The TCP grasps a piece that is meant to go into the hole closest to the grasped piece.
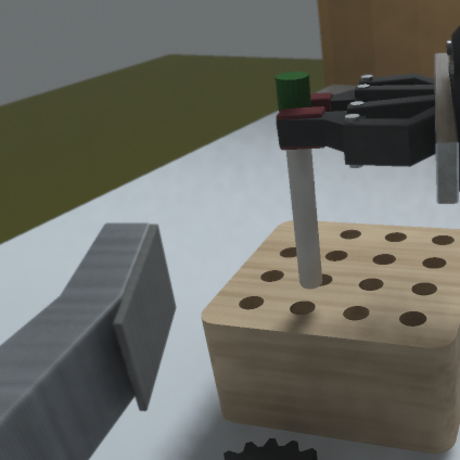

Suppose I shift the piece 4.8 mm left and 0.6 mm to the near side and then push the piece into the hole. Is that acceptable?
Yes. It's already straight, so go ahead.
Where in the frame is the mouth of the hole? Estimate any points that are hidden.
(302, 307)
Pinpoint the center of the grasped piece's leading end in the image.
(311, 283)
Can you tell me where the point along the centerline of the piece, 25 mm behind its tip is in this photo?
(306, 228)
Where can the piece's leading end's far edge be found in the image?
(310, 278)
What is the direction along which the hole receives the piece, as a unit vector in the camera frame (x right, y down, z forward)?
[0.08, 0.88, 0.48]
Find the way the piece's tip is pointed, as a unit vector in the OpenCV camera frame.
[0.06, 0.87, 0.49]
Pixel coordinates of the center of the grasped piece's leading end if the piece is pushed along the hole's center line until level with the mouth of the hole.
(313, 305)
